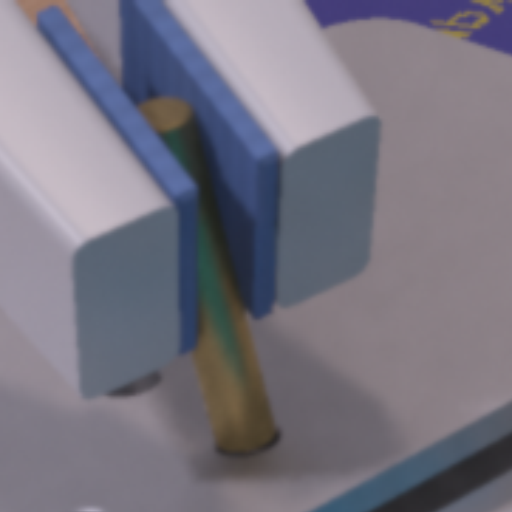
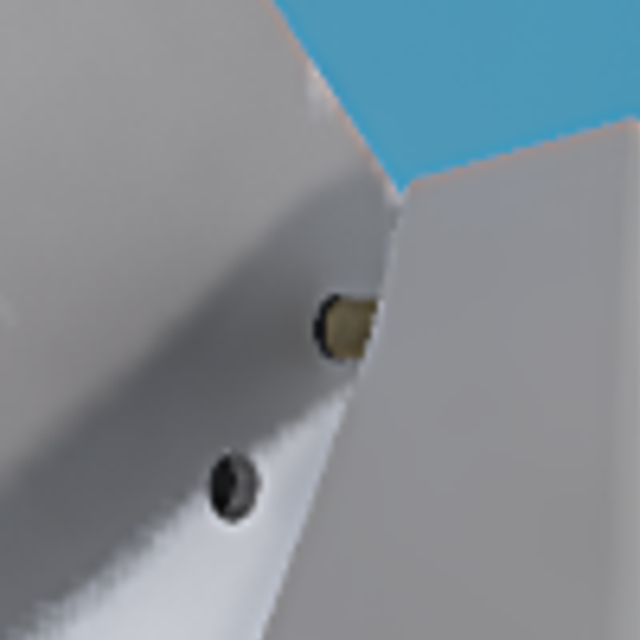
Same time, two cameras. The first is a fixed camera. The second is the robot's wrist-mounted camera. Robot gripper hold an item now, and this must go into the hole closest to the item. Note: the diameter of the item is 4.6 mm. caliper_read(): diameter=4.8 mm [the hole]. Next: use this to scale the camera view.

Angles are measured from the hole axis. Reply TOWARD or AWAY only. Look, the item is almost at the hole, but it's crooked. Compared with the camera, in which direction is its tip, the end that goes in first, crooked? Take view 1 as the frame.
AWAY
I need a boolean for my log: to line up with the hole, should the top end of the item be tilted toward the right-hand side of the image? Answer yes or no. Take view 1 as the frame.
yes
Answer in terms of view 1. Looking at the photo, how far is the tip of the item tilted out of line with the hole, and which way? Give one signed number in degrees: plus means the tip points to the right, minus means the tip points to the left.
2°
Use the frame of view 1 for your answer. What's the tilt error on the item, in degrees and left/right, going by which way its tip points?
2° right
